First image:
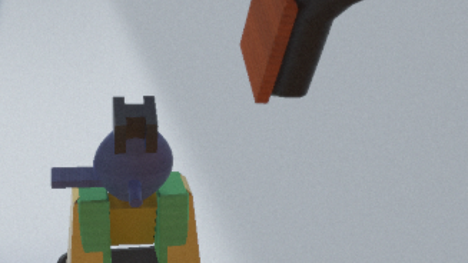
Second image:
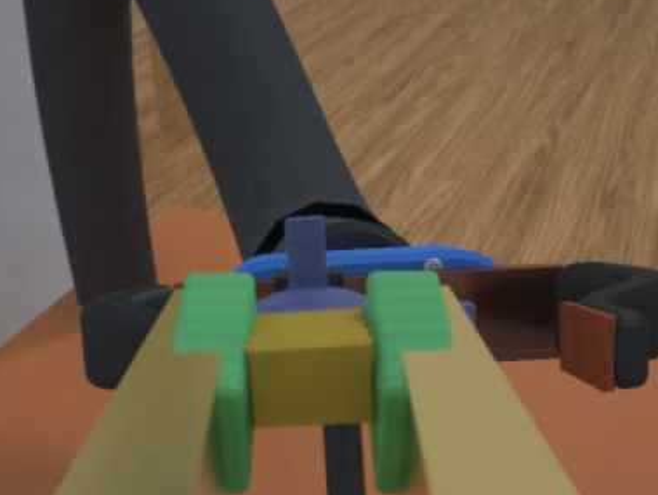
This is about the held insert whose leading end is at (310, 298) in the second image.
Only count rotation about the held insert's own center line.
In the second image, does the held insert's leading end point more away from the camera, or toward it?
Away
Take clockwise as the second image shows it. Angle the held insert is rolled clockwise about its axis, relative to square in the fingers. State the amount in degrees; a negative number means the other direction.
-3
